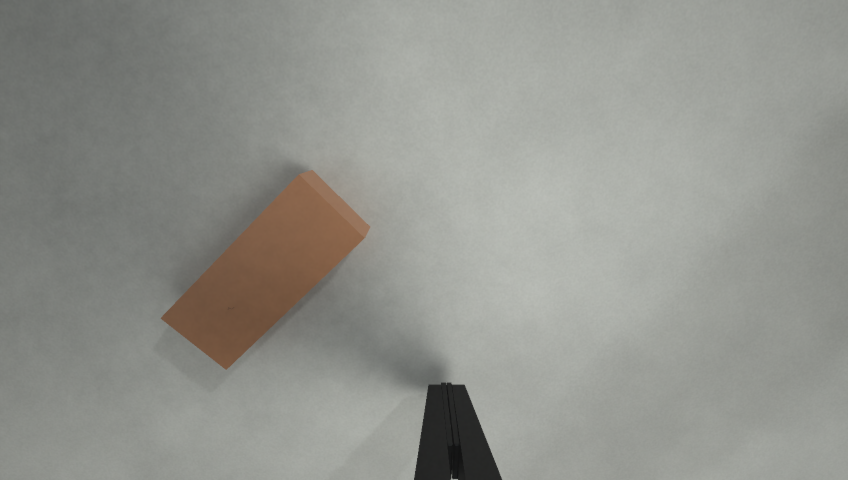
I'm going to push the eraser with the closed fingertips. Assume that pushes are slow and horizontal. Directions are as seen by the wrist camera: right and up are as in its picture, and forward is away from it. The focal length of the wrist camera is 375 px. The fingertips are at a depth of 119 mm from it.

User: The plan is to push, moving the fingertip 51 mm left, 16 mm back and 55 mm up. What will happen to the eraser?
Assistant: It slides, and turns counterclockwise by about 50° (seen from above).
